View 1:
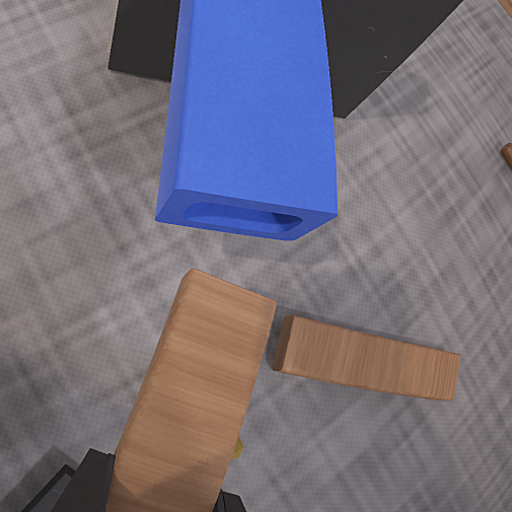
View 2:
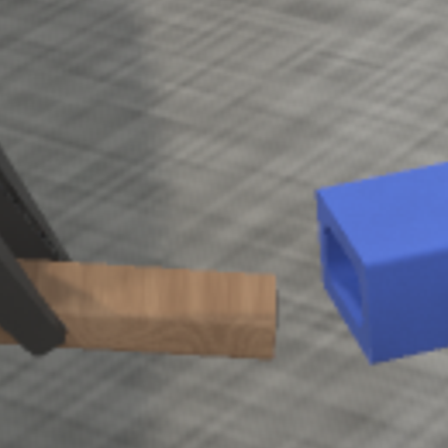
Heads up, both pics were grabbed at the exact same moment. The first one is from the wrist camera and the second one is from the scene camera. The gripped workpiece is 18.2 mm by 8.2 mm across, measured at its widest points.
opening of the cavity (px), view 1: (242, 218)
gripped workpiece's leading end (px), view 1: (228, 291)
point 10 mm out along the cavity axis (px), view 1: (239, 270)
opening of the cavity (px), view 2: (343, 275)
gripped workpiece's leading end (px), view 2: (274, 317)
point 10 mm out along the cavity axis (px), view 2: (289, 287)
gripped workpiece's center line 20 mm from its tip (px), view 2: (161, 310)
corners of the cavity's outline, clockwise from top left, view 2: (323, 217), (359, 274), (364, 335), (328, 276)
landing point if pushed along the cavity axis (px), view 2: (345, 301)
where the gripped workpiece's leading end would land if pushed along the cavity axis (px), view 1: (233, 226)
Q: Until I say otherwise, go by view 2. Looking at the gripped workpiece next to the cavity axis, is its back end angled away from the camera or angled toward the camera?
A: away
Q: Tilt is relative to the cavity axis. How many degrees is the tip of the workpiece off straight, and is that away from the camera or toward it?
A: 8.3°, toward the camera
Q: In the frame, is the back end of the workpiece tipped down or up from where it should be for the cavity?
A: up
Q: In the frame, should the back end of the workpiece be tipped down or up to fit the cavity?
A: down
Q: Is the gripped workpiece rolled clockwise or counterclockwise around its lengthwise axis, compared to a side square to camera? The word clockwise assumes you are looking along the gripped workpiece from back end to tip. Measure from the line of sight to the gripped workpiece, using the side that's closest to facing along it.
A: clockwise
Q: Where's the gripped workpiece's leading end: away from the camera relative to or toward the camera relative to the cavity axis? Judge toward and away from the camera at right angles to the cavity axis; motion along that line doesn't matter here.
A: away
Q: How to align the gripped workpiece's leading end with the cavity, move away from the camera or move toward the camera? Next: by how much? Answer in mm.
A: 2.7 mm toward
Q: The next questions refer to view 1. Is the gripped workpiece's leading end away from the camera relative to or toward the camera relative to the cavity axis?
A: away
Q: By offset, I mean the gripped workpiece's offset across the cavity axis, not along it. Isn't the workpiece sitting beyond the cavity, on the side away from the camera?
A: Yes
